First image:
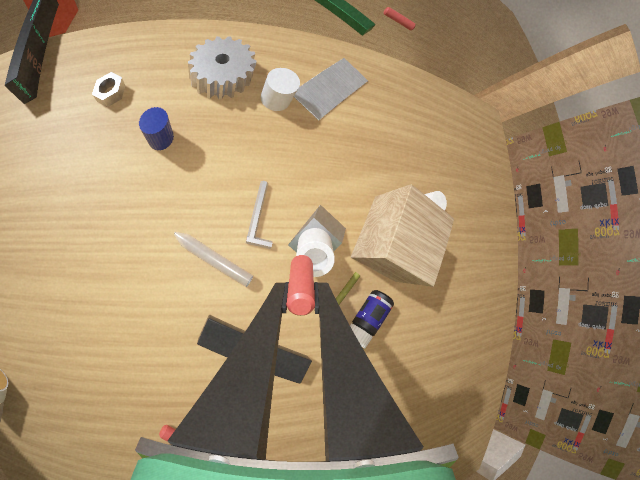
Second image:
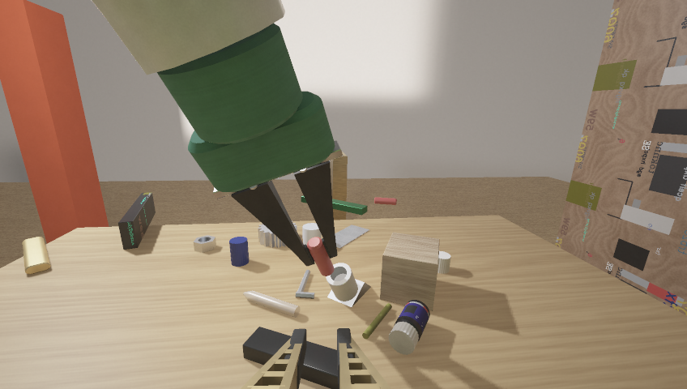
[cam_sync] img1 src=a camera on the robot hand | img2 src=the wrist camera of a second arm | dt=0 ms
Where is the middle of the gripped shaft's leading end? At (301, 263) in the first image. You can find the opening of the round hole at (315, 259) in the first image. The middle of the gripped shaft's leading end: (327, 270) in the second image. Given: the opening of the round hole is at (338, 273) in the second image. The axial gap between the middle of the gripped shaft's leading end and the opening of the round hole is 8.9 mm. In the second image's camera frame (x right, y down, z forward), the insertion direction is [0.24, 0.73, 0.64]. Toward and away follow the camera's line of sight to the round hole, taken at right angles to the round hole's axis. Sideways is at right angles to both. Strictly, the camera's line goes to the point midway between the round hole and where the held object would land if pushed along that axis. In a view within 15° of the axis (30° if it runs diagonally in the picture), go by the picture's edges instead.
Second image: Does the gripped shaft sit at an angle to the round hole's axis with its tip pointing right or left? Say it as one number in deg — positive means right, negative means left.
-1
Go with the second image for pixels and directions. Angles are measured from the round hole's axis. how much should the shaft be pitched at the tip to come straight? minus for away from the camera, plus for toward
+3°
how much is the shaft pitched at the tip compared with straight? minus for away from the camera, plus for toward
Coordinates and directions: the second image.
-3°
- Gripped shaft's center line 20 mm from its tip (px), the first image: (301, 278)
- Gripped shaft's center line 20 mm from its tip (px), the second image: (322, 259)
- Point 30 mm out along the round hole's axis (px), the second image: (330, 256)
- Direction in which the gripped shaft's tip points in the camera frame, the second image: [0.21, 0.71, 0.68]
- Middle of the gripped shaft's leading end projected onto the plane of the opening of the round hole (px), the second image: (330, 275)
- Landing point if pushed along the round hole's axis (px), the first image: (302, 258)
